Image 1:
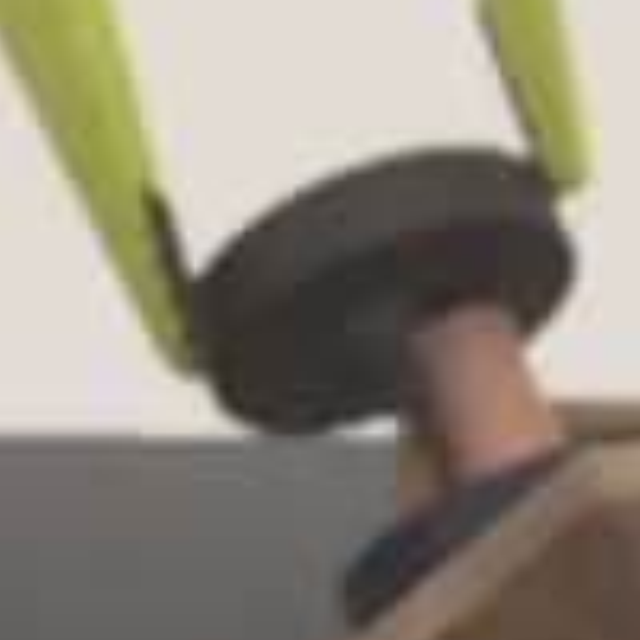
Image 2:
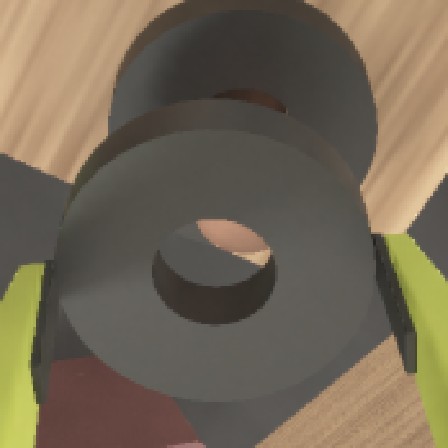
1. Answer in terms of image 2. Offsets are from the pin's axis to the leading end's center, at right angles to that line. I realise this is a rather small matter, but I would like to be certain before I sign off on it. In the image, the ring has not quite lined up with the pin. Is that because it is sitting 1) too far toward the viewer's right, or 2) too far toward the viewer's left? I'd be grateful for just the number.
2
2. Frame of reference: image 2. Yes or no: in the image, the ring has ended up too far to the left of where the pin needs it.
Yes
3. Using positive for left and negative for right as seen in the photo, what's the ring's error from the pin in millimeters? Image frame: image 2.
+5 mm
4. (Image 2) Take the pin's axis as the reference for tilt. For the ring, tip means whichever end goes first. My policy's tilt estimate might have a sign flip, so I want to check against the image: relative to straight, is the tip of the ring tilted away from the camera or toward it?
The tip is tilted away from the camera.
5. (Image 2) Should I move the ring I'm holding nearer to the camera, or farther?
I should move it nearer.
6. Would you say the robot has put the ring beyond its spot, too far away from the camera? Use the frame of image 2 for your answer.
Yes
